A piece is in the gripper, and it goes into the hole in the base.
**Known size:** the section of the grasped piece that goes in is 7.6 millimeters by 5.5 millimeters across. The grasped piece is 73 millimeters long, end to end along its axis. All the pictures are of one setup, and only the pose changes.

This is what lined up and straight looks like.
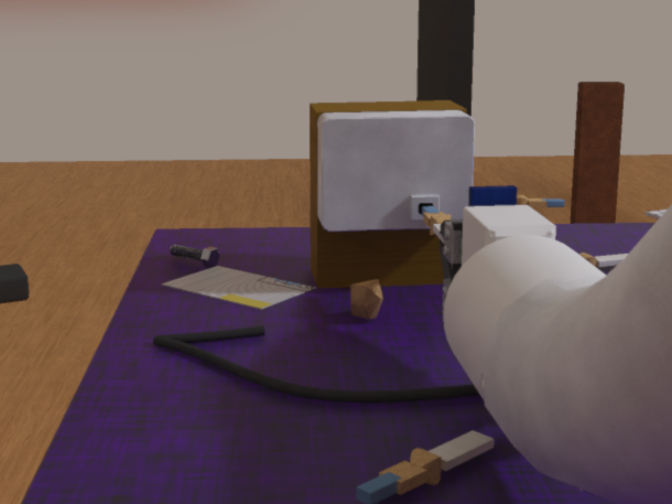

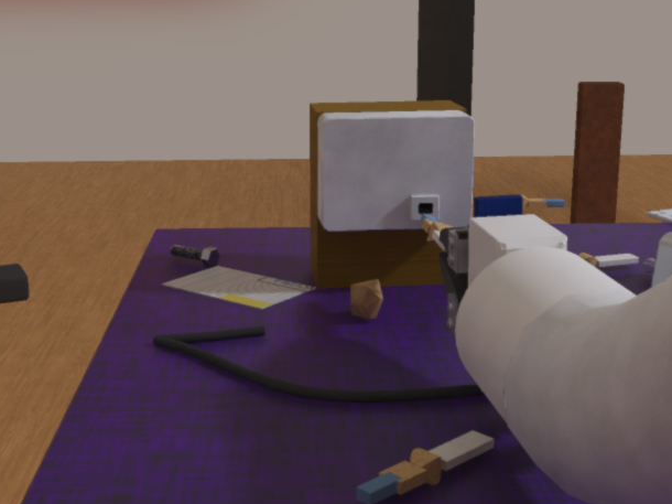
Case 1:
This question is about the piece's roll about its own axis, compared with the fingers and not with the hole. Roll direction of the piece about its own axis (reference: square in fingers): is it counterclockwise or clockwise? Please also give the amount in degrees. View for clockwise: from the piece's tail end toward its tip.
17.8° clockwise

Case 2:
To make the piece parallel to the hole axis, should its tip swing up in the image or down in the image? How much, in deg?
0.2° up

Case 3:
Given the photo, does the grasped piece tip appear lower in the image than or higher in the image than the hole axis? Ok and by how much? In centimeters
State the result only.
0.2 cm lower

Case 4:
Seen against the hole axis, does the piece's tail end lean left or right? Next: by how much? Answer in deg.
0.1° right
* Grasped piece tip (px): (426, 219)
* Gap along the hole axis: 1.8 cm

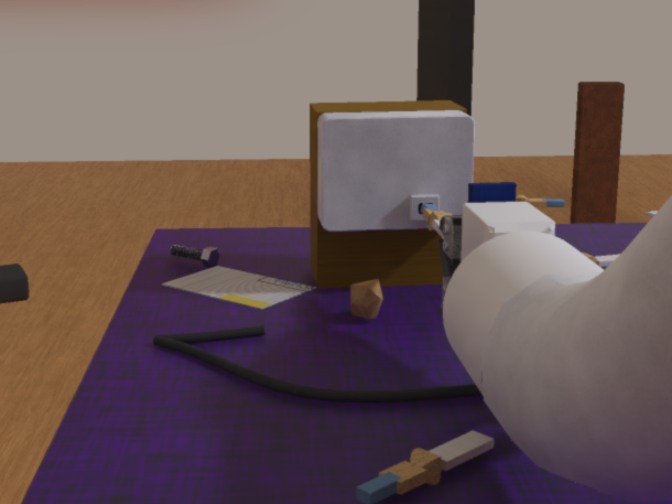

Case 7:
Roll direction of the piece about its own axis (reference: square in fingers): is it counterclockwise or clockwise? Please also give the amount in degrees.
10.0° clockwise

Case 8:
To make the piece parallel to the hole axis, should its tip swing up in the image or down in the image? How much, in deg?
0.0°

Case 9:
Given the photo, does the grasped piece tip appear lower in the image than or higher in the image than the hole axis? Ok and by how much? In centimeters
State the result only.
0.1 cm higher

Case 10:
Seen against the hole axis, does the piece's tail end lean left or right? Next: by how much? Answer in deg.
0.0°
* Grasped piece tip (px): (427, 208)
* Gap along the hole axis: 0.5 cm
